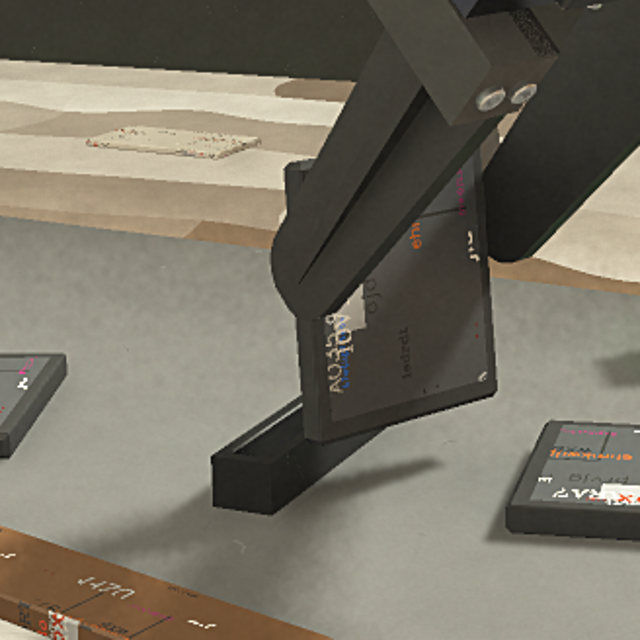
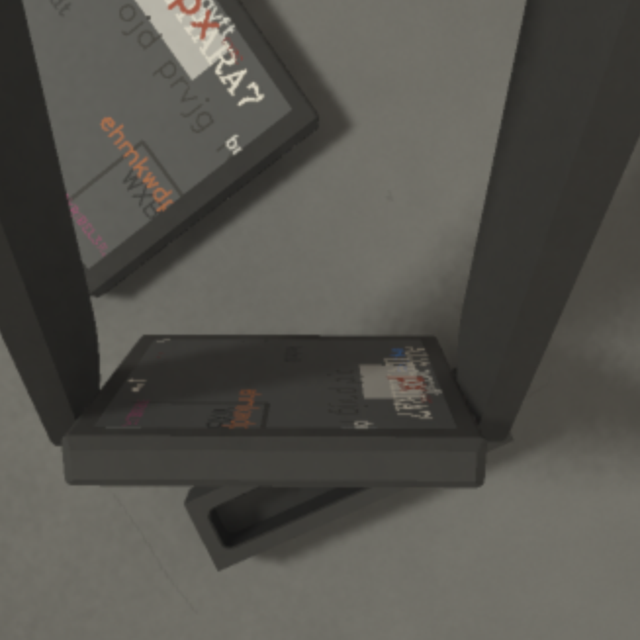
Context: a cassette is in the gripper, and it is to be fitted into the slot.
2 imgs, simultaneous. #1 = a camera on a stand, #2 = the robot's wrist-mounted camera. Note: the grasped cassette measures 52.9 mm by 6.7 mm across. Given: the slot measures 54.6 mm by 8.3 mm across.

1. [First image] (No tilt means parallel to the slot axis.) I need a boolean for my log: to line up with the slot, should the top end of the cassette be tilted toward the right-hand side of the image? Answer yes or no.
yes
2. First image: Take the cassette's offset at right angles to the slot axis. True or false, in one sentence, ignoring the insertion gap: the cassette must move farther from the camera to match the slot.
True, it must move farther from the camera.
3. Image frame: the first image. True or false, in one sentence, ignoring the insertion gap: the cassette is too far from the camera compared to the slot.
False, it is not too far from the camera.
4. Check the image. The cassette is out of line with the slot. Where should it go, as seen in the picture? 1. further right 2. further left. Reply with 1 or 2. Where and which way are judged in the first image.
2
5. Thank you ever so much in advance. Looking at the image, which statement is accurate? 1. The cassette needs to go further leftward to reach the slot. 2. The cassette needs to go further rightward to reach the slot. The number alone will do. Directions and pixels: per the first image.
1
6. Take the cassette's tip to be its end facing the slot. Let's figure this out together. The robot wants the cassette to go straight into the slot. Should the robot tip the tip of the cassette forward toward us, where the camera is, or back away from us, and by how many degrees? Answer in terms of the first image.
Back away from us, 6 degrees.
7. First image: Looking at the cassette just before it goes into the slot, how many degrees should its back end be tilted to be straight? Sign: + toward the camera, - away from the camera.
+6°
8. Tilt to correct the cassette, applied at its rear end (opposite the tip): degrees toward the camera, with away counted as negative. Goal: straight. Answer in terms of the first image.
6°
